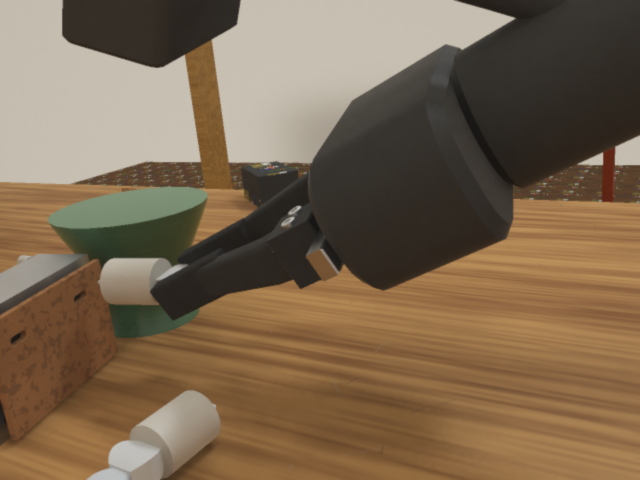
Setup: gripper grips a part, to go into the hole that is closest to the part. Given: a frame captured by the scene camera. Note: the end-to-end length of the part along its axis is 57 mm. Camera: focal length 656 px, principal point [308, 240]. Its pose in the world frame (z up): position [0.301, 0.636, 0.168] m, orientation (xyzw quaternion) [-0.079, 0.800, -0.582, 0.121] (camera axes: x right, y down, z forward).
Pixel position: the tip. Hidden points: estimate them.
[100, 281]
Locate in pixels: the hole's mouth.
[80, 297]
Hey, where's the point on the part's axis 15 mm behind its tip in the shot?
[130, 281]
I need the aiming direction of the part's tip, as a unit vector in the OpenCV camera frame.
[-0.95, 0.02, 0.32]
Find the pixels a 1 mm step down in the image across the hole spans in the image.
2.3
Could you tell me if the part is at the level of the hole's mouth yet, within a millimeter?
No
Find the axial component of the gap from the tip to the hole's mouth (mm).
7.1
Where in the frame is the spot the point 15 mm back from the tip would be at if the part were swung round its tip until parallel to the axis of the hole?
[130, 281]
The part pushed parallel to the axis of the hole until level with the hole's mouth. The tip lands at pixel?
[86, 281]
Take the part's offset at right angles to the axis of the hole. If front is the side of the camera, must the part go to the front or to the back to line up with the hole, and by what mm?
To the front, 3.8 mm.
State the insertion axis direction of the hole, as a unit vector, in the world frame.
[1.00, 0.00, 0.00]
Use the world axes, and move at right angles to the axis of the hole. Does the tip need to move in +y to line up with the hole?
Yes
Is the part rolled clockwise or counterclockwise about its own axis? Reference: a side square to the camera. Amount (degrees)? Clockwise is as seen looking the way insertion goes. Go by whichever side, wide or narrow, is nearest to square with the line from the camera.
23.9° counterclockwise
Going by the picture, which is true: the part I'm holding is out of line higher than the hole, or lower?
higher
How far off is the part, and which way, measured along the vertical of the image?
6.9 mm toward the top
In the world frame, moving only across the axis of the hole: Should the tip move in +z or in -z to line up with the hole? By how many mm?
5.0 mm -z
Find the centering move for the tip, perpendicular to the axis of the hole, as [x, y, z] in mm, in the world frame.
[0.0, 6.1, -5.0]
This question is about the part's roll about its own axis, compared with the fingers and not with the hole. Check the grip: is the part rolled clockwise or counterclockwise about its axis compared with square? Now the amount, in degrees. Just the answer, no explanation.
8.2° clockwise
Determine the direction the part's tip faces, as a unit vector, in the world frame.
[1.00, -0.03, -0.01]
